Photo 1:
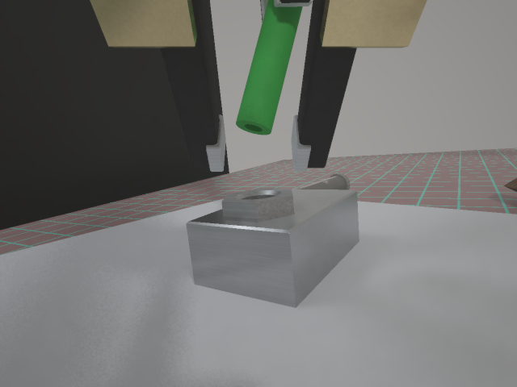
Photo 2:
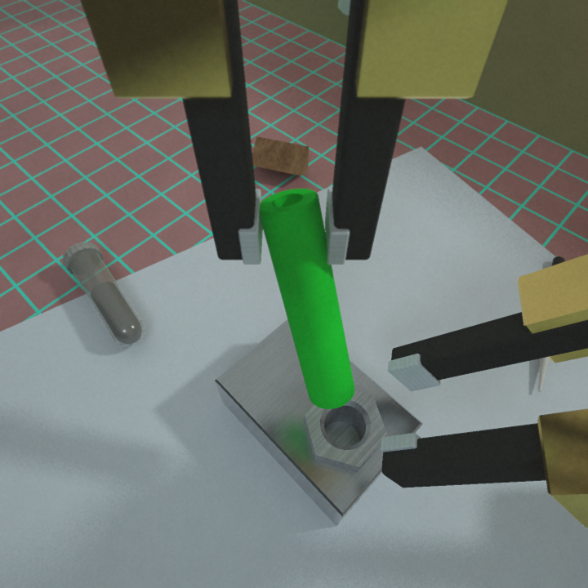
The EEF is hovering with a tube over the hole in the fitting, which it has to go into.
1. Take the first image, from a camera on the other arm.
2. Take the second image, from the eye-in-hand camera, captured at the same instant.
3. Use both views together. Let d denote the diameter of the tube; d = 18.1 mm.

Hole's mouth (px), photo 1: [258, 194]
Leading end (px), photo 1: [253, 128]
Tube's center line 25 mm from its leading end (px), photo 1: [265, 81]
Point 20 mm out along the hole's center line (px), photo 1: [254, 153]
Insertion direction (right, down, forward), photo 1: [0.10, 0.98, 0.17]
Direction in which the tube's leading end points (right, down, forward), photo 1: [-0.24, 0.96, -0.12]
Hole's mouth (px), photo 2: [345, 423]
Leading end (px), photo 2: [331, 390]
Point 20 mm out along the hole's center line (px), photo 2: [350, 408]
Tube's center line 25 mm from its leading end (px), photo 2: [320, 341]
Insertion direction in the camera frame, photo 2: [0.00, 0.56, 0.83]
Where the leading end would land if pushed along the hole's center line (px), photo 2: [326, 418]
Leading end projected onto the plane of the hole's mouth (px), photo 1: [259, 191]

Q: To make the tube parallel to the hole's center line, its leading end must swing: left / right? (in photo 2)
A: Left

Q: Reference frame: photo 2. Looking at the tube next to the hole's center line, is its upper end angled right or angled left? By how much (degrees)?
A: 17.8° left

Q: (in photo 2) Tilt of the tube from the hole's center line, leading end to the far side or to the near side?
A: Near side

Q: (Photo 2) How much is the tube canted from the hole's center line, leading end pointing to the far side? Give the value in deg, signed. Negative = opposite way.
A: -18.9

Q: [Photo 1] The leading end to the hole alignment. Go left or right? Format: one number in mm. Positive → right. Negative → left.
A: -1

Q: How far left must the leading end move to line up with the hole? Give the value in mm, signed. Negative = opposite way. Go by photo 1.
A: 1
